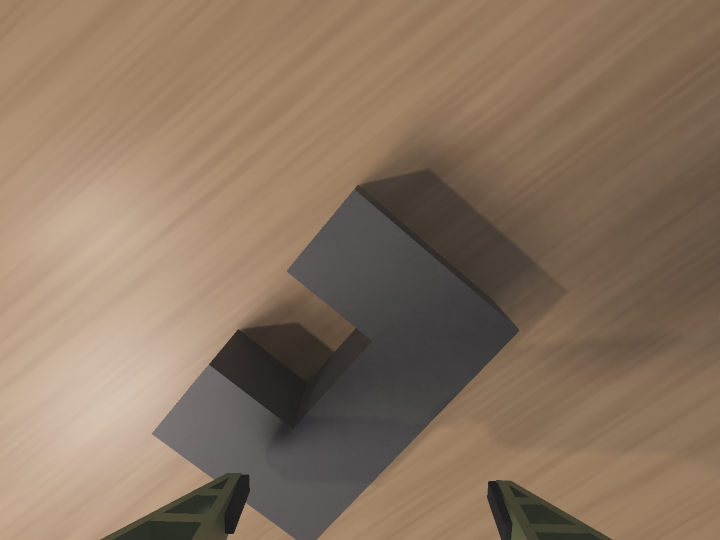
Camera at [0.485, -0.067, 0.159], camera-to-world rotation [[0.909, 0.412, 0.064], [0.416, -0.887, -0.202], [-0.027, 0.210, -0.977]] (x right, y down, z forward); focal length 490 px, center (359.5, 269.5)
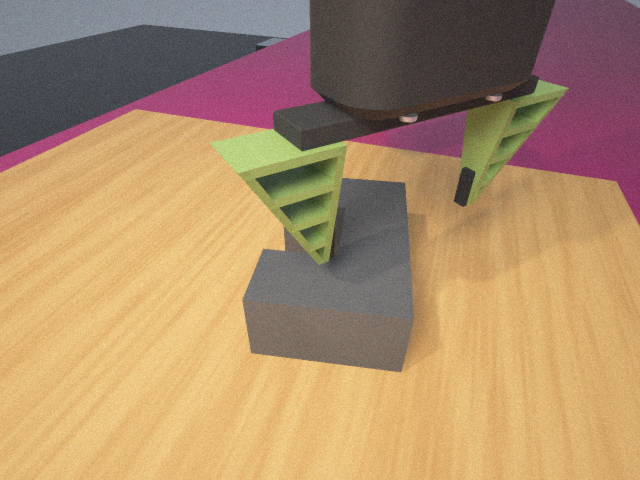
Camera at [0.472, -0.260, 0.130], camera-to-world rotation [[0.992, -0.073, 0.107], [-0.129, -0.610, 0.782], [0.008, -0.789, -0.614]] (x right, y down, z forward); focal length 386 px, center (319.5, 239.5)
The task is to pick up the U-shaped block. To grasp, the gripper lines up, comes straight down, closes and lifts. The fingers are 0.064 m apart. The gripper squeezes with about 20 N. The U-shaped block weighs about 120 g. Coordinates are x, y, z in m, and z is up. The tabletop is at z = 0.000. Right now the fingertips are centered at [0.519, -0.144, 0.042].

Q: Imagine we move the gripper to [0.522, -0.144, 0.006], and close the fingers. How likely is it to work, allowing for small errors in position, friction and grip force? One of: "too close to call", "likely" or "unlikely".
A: unlikely

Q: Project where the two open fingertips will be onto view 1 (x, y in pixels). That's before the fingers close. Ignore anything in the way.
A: [283, 417] and [470, 421]

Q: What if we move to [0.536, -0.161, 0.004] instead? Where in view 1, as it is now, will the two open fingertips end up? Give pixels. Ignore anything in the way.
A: [303, 469] and [483, 473]

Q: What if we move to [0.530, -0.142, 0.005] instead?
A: [307, 422] and [493, 426]

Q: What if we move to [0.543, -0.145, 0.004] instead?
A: [338, 442] and [521, 446]
